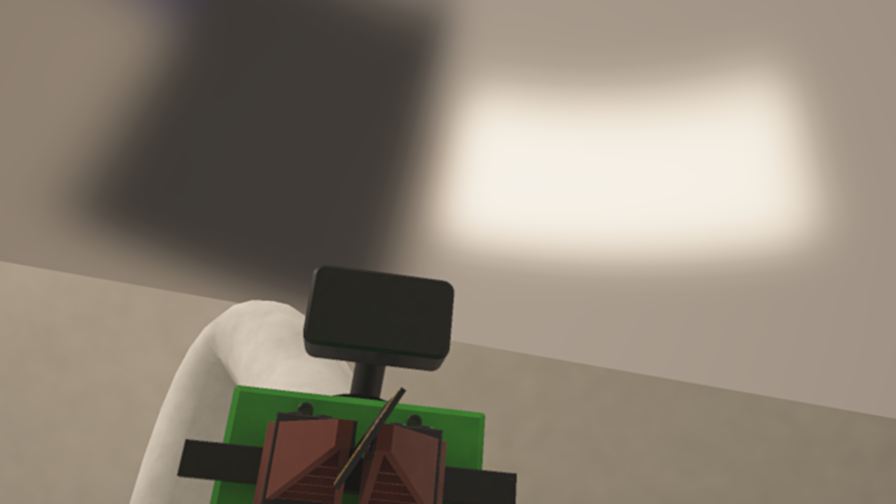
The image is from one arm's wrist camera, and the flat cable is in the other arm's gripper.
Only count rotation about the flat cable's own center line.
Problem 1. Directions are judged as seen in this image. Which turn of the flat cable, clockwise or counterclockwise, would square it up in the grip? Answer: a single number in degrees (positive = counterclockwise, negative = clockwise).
28

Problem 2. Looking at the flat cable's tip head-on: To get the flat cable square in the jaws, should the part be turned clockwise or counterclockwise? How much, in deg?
counterclockwise, 28 degrees

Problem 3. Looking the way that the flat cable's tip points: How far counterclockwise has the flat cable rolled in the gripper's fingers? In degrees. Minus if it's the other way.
28

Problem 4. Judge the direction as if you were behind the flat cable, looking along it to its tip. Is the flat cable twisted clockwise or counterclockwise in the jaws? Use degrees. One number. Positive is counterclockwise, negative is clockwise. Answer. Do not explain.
28
